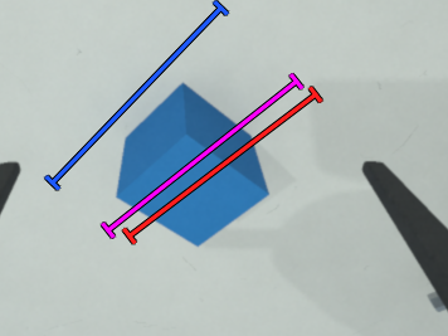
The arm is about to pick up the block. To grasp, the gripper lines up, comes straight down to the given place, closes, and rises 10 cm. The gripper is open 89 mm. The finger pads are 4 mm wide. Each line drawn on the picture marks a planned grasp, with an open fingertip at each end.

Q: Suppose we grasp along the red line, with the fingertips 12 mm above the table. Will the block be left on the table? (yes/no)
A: no
